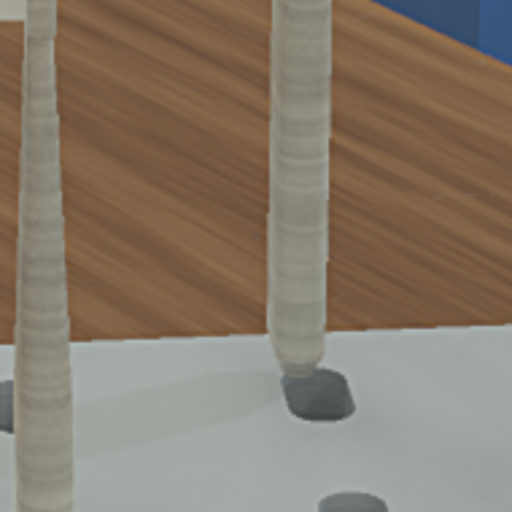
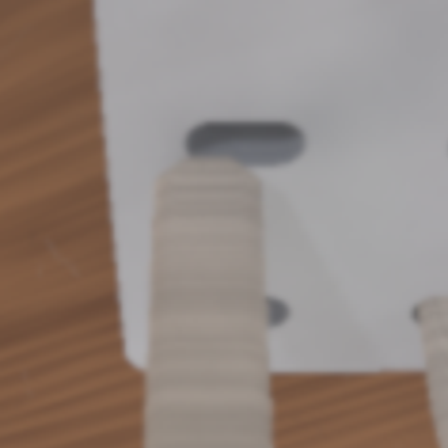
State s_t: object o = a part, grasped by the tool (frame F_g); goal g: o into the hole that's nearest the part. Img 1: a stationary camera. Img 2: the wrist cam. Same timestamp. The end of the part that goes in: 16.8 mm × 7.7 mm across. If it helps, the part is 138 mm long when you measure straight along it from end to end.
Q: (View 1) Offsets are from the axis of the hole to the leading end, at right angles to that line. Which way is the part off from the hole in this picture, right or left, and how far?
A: Left, 4 mm
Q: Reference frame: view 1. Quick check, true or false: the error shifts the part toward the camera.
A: False
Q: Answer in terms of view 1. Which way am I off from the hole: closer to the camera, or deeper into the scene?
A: Deeper into the scene.
